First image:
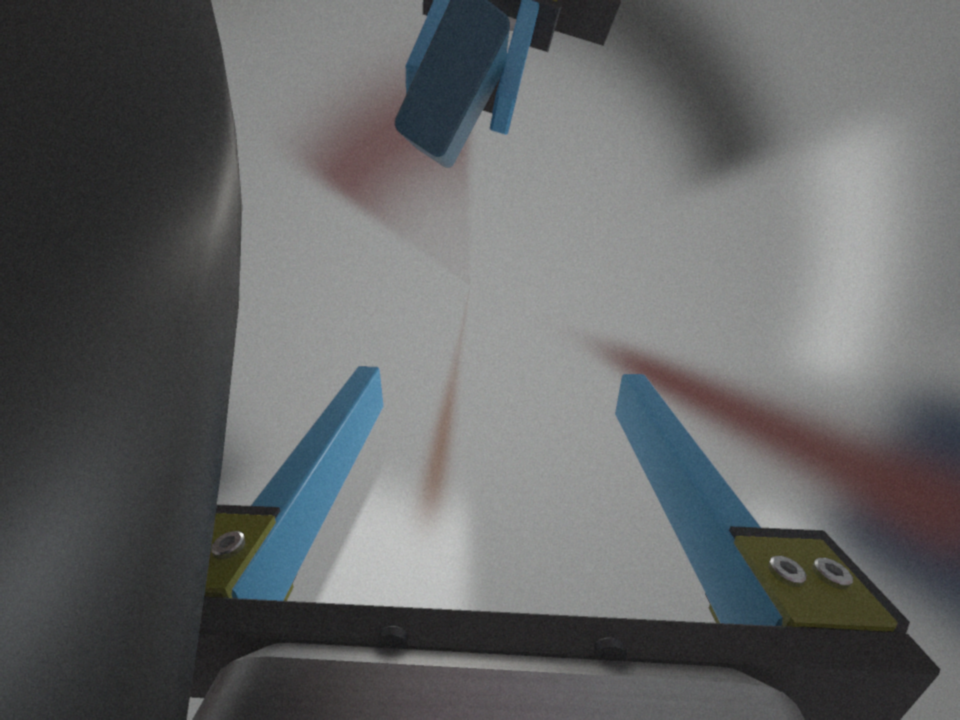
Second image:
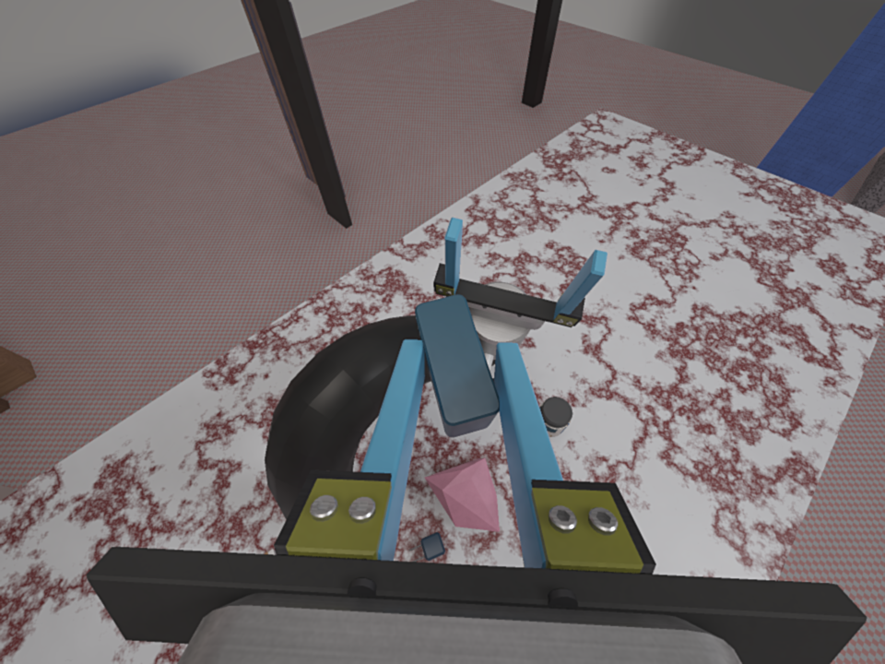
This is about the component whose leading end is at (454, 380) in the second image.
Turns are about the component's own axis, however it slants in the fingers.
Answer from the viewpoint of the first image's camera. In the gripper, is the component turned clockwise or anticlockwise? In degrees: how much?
Clockwise, 17°

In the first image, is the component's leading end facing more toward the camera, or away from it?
Toward
